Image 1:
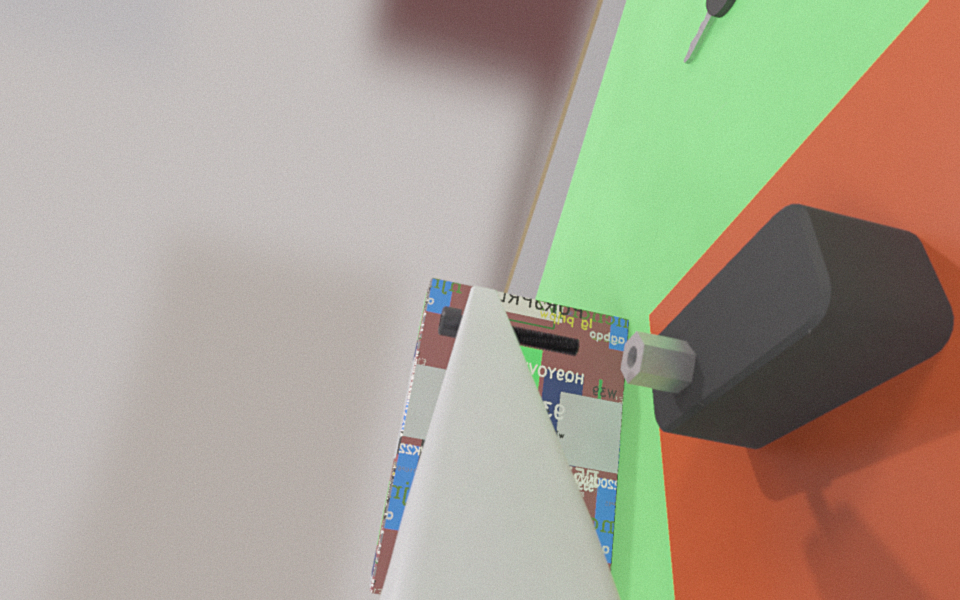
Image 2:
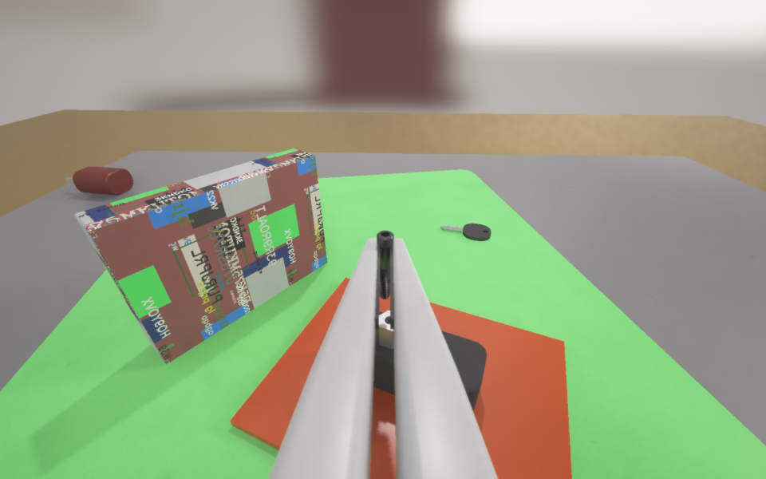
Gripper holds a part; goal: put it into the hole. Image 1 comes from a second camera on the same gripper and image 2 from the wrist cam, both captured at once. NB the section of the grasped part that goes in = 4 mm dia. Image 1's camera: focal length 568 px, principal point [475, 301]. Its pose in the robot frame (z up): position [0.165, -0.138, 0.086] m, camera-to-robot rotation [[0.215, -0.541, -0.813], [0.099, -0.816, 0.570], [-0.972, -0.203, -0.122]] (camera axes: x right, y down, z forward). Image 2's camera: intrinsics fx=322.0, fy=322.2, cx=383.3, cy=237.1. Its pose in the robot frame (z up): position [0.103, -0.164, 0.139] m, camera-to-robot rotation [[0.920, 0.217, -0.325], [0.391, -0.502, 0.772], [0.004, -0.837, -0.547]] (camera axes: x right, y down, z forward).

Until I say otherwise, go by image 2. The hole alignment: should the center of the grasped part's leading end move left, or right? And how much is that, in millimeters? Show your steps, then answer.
Tip at [384, 296], hole at [390, 320]
Gap along the axis ≈ 11.0 mm
Pushed straight in, it lands at [384, 315]
Its miss has a component of 5.7 px left
Scale that way ≈ 2.38 px/mm
Offset = 5.7 / 2.38 = 2.4 mm
Final answer: Right, 2.4 mm
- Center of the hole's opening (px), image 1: [632, 357]
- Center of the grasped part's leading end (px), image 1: [576, 347]
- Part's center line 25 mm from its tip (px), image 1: [462, 324]
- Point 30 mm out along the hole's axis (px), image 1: [493, 328]
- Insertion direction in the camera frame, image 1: [0.97, 0.20, 0.12]
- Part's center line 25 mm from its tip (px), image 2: [385, 245]
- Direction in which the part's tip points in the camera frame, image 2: [0.00, 0.84, 0.55]
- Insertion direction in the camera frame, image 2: [0.00, 0.84, 0.55]
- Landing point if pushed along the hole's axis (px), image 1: [625, 357]
